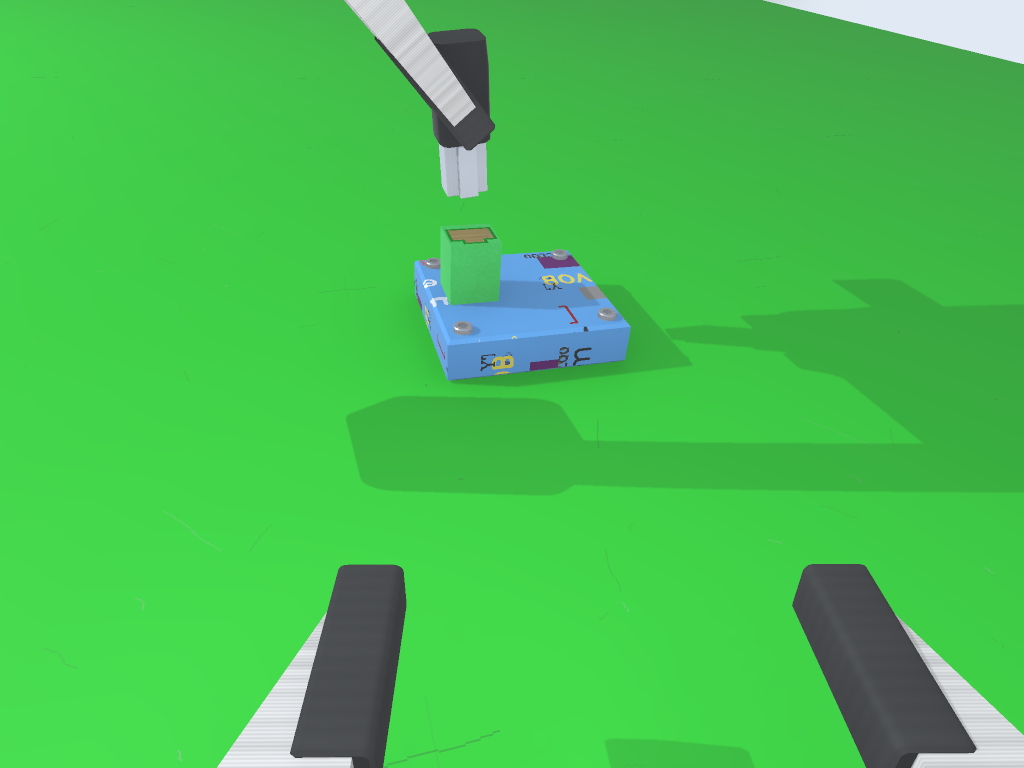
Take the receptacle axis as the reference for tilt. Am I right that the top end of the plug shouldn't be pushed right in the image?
No
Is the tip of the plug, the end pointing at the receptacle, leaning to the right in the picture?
Yes
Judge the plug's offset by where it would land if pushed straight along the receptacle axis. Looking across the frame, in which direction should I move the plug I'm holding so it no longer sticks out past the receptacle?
To the right.
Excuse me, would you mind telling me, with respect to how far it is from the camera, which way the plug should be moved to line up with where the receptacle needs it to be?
Nearer the camera
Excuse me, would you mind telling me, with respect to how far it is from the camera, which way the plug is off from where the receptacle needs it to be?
Too far from the camera
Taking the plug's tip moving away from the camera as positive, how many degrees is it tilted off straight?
7°
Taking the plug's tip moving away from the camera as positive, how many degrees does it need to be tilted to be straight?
-7°
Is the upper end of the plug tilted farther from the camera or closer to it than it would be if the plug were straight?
closer
